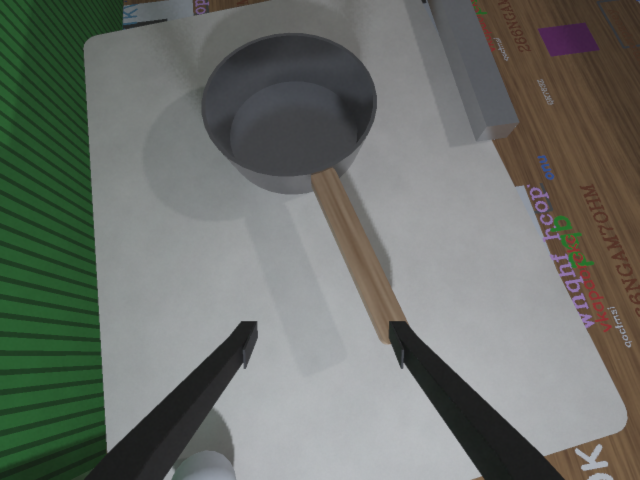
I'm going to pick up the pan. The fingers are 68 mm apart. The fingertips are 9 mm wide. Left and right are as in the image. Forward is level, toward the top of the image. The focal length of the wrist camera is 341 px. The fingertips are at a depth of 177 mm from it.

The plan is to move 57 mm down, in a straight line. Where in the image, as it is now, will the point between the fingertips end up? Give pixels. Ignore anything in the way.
(323, 335)

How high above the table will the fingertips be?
61 mm

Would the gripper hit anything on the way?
No.
